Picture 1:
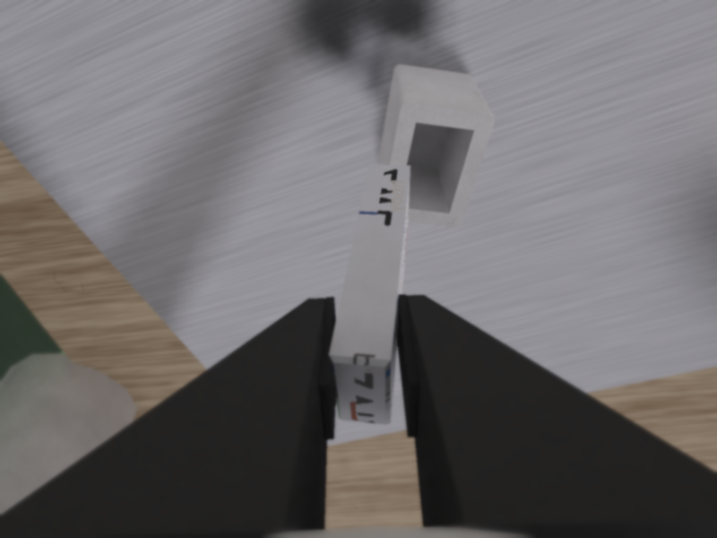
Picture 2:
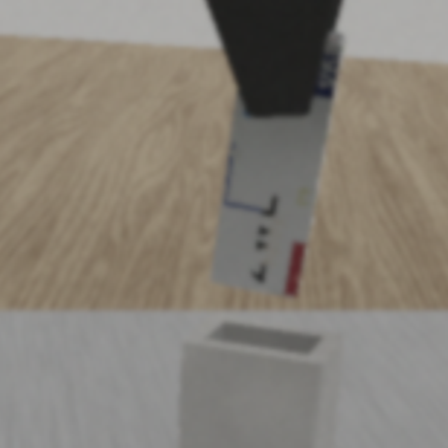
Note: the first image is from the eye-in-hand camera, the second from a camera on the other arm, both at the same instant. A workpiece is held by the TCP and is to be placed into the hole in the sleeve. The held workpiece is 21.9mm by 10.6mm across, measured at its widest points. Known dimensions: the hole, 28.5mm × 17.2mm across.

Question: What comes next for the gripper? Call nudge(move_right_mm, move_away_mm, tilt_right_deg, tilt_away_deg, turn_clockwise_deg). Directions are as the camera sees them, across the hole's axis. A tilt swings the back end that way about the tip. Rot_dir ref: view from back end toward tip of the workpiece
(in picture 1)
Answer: nudge(13.6, 4.4, 8, -4, 10)
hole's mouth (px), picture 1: (433, 170)
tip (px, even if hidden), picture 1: (389, 197)
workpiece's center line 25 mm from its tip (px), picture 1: (380, 260)
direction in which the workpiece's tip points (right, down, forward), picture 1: [0.13, -0.70, 0.70]
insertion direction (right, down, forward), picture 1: [0.01, -0.63, 0.78]
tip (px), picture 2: (255, 284)
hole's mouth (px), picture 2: (265, 337)
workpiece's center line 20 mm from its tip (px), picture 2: (268, 207)
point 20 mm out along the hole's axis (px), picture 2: (270, 263)
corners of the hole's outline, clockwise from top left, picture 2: (204, 338), (224, 321), (324, 336), (308, 355)
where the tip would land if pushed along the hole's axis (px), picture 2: (251, 353)
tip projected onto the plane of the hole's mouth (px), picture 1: (387, 166)

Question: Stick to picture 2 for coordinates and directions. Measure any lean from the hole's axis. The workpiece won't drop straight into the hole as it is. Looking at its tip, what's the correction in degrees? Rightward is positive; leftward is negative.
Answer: +5°
